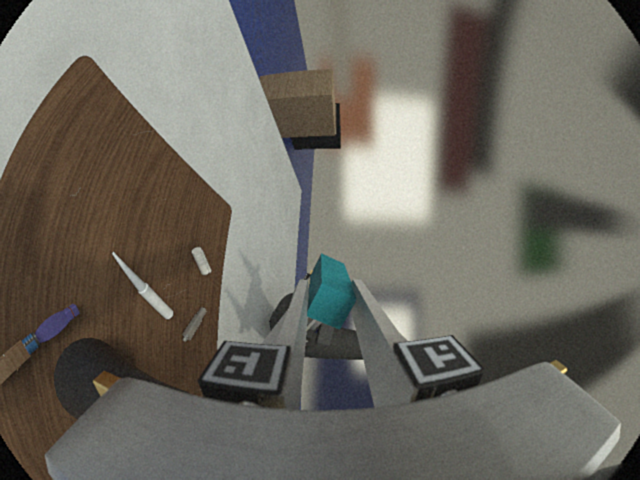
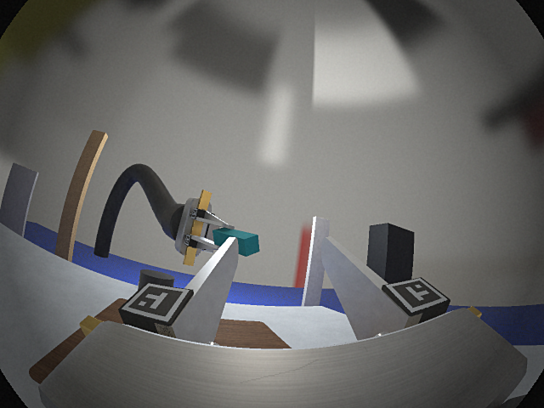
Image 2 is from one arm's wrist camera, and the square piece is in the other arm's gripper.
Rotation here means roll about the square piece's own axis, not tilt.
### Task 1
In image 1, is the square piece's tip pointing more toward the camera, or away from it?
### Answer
away
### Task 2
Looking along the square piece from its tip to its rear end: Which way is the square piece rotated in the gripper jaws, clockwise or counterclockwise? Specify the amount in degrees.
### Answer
counterclockwise, 25 deg
